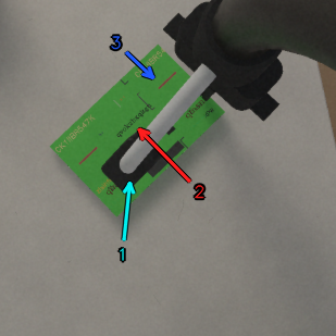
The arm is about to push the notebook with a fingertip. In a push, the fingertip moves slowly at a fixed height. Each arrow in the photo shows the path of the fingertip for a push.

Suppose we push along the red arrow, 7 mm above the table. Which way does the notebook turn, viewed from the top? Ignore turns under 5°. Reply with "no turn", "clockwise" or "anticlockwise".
no turn
